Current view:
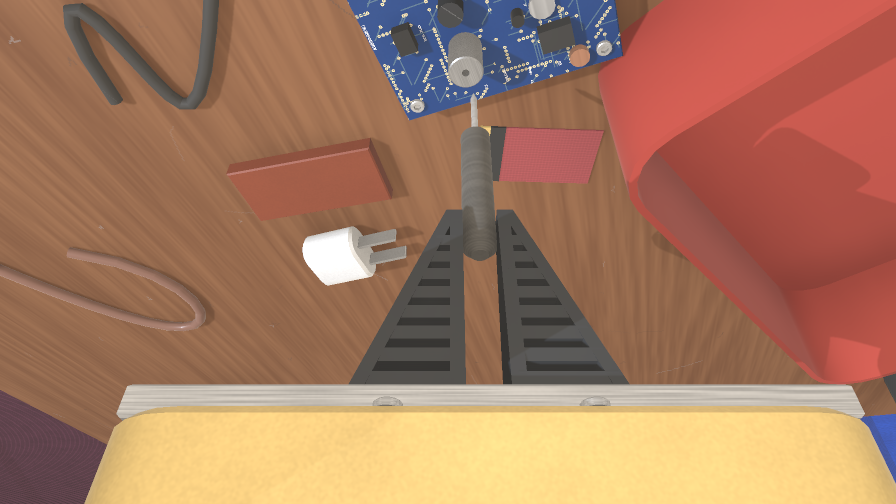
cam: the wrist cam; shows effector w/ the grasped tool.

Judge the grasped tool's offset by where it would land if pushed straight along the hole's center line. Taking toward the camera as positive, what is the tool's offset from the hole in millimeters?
-2.7 mm
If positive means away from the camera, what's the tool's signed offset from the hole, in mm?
+2.7 mm
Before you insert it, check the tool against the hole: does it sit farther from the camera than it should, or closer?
Farther
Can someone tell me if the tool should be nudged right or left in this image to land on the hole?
It should be nudged left.
